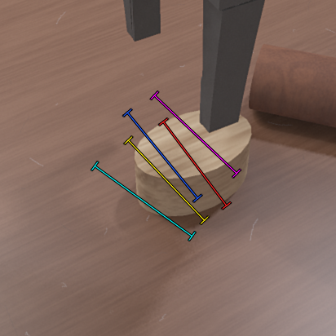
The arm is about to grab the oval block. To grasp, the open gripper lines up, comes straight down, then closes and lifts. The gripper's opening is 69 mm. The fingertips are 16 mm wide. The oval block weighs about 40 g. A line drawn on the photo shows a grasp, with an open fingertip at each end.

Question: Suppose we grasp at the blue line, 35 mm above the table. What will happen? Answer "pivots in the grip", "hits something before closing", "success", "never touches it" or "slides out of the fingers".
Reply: never touches it
